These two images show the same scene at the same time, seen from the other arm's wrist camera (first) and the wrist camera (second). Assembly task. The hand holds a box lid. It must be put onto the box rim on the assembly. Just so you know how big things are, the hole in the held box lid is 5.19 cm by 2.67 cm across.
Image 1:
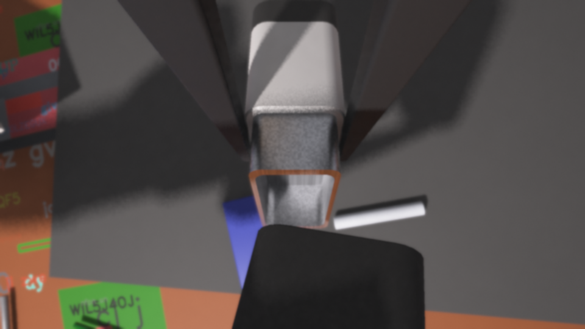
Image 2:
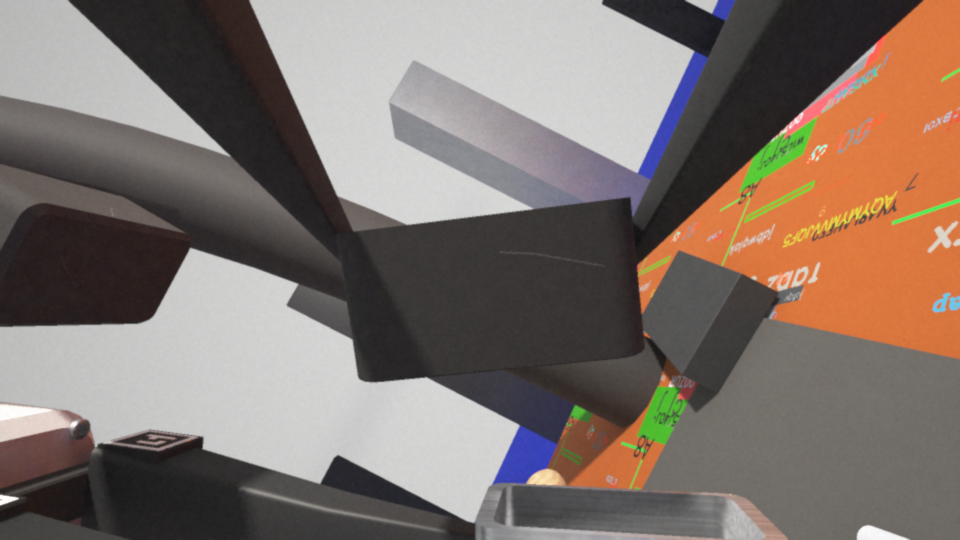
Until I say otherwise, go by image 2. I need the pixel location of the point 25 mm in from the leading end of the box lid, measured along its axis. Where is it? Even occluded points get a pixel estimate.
(486, 229)

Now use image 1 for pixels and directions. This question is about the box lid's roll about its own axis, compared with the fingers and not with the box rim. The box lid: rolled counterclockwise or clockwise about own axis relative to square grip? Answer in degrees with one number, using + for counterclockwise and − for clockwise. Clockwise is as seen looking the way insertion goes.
-4

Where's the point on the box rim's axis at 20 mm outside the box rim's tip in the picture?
(294, 267)

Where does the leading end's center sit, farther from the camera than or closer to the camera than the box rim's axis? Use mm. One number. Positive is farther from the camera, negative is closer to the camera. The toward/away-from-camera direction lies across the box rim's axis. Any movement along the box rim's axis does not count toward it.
-22.3

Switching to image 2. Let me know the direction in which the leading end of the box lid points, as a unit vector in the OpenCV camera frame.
[0.12, 0.99, 0.10]

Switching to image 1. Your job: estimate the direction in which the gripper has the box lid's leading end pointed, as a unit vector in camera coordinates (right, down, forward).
[0.19, -0.81, 0.55]

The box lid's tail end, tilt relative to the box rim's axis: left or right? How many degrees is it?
left, 11°

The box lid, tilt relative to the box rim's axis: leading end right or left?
right

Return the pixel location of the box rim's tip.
(294, 204)

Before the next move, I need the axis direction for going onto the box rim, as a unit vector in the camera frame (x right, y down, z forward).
[0.00, -0.88, 0.47]

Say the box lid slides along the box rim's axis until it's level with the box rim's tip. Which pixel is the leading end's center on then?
(325, 173)

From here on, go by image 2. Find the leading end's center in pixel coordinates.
(501, 350)

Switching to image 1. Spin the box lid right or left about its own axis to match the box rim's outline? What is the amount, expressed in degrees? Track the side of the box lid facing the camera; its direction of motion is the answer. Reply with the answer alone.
right, 2°

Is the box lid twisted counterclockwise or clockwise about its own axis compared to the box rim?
counterclockwise

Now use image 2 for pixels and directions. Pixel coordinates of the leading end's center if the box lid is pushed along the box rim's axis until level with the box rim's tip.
(500, 488)

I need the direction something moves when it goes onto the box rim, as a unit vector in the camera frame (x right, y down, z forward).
[-0.01, 1.00, -0.07]

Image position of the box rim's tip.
(619, 509)

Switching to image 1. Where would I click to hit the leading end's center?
(330, 280)

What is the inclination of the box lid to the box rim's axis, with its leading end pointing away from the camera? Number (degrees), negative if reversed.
7

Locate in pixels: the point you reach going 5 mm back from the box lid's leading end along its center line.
(328, 303)

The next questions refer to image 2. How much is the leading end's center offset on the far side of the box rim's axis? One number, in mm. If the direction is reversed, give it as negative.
8.4
